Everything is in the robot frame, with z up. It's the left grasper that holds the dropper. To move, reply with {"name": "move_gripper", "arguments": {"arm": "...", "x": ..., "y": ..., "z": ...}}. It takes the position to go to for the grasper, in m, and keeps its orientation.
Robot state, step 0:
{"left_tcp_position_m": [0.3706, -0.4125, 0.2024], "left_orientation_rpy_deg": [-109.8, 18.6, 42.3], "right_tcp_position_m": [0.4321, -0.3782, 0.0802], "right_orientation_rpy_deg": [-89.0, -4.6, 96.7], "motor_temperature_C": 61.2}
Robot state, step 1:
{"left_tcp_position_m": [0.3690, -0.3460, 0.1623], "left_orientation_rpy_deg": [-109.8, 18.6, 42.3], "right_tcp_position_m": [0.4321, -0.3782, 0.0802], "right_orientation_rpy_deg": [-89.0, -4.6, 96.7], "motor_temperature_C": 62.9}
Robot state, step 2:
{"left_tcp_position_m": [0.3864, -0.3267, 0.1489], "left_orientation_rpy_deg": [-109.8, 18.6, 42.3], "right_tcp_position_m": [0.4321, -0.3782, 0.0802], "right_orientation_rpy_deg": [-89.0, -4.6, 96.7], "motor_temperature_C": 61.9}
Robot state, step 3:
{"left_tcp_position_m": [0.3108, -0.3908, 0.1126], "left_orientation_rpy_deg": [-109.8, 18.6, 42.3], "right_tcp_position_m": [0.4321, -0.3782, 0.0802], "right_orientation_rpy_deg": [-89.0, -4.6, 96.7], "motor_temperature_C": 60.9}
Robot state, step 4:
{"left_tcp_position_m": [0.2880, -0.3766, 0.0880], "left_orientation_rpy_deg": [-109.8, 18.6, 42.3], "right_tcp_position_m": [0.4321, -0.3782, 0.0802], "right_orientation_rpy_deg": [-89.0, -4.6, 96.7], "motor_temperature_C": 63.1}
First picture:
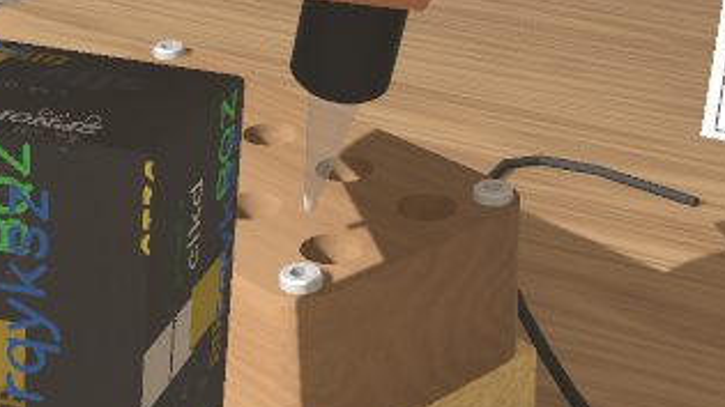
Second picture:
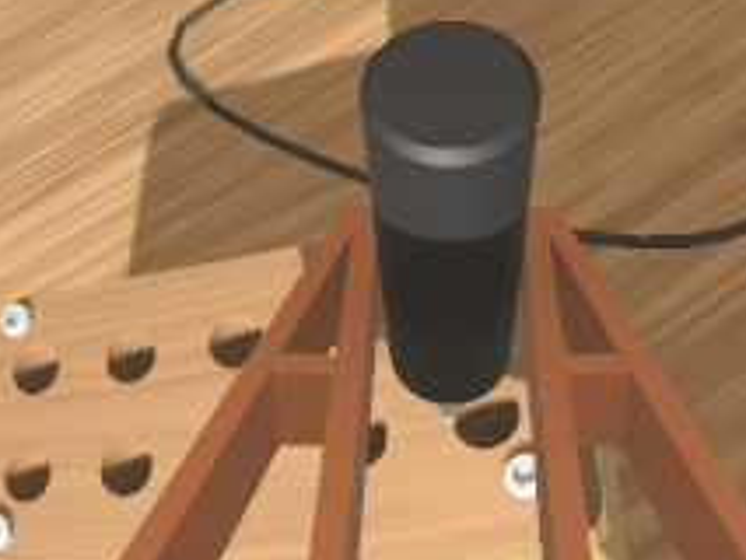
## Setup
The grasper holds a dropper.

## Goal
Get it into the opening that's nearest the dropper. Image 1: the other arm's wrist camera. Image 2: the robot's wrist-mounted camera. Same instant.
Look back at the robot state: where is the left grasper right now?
[0.2880, -0.3766, 0.0880]
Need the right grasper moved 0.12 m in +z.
{"name": "move_gripper", "arguments": {"arm": "right", "x": 0.4321, "y": -0.3782, "z": 0.2002}}
